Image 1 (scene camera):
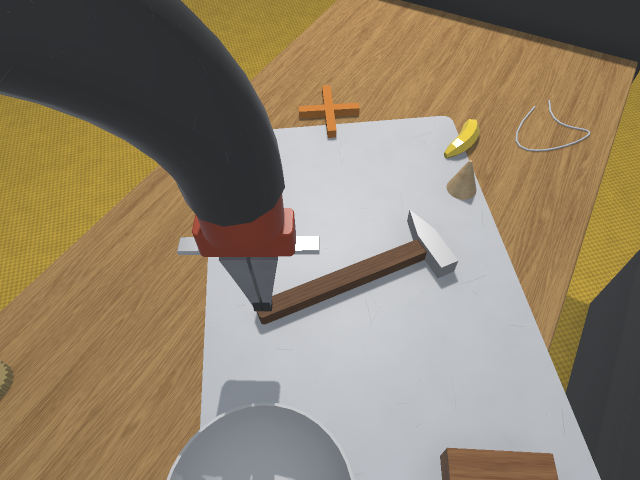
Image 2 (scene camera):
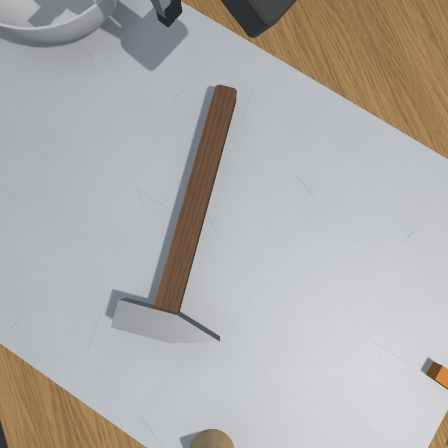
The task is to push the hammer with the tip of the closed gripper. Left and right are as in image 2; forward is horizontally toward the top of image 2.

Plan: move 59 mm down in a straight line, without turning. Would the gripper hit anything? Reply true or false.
false
